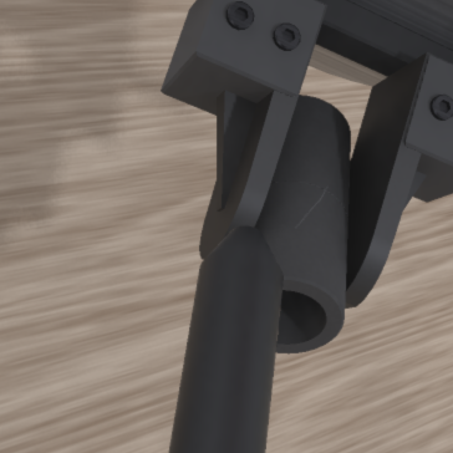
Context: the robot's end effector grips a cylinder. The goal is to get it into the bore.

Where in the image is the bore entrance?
(284, 318)

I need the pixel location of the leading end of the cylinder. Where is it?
(246, 236)

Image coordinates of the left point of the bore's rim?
(241, 314)

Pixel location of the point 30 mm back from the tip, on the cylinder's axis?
(220, 431)

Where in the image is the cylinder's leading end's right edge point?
(263, 238)

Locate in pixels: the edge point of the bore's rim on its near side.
(287, 290)

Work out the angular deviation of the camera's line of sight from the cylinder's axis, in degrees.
51.0 degrees

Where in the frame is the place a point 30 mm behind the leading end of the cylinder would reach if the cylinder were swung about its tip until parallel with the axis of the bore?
(223, 420)

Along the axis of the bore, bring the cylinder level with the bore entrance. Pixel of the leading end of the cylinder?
(250, 208)

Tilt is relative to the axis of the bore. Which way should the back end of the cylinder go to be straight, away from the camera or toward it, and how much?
Toward the camera, 4.7 degrees.

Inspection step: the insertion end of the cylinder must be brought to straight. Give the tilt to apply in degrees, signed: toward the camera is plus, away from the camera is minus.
-4.7°

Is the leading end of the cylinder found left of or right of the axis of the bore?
left

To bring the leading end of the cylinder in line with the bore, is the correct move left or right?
right

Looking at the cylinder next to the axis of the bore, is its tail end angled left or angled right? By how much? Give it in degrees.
left, 0.5 degrees

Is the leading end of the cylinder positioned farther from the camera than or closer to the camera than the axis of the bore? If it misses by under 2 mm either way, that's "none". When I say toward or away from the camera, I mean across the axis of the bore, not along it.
closer
